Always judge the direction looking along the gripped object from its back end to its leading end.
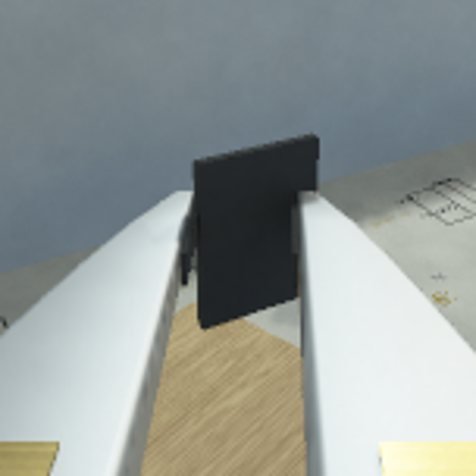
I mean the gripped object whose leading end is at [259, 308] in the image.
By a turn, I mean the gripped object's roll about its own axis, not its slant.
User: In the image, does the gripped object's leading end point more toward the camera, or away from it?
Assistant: Away

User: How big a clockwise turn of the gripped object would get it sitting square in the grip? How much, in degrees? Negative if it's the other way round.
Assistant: +31

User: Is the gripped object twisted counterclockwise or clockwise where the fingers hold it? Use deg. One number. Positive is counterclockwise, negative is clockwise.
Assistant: +31
